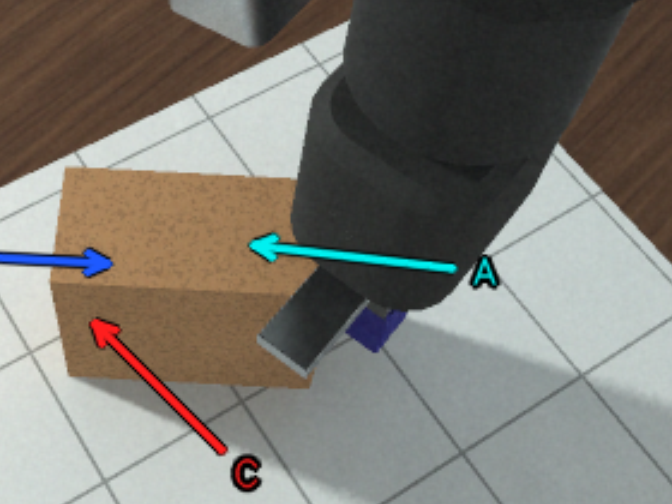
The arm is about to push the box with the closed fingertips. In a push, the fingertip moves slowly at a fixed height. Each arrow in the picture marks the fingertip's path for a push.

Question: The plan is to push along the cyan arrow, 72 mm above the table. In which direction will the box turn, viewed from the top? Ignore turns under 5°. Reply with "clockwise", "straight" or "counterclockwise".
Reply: straight
